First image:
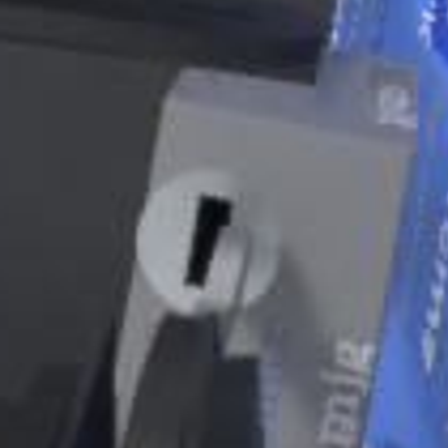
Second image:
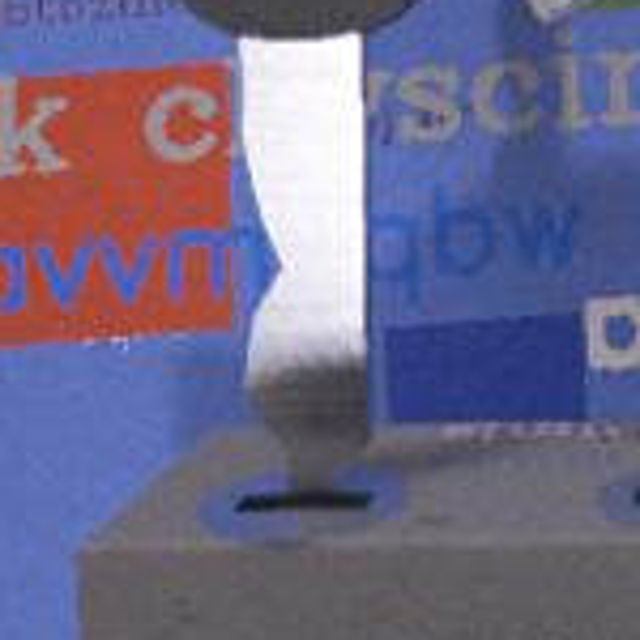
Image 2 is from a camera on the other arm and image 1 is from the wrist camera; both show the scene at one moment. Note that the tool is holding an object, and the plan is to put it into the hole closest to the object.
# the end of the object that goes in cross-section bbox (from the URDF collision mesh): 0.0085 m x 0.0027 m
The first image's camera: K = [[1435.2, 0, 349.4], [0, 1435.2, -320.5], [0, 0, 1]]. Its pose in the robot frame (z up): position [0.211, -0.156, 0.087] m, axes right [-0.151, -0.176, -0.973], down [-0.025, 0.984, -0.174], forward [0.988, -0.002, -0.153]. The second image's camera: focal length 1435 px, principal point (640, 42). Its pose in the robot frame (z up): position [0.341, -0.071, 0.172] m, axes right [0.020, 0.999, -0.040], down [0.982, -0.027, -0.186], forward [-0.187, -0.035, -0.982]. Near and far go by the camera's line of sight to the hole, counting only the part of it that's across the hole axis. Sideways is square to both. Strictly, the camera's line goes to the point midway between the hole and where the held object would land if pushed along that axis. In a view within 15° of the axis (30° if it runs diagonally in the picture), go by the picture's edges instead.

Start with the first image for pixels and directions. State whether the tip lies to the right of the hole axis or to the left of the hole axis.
right
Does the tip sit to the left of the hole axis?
no
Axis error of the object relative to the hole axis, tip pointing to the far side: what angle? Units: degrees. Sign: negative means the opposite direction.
-1
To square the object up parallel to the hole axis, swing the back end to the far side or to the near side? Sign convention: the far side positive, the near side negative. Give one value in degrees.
-1
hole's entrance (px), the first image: (208, 242)
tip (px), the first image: (239, 245)
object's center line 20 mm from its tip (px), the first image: (207, 337)
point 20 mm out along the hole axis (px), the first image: (172, 330)
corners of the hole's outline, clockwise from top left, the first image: (199, 193), (234, 200), (217, 291), (183, 284)
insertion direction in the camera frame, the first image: [0.06, 0.01, 1.00]
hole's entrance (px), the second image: (305, 502)
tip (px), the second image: (311, 485)
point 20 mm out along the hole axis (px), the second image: (295, 213)
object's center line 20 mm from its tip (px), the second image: (305, 205)
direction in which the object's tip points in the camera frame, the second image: [0.01, 1.00, 0.03]
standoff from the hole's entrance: 0.2 mm
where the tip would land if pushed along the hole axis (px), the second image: (311, 487)
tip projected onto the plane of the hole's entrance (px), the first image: (239, 244)
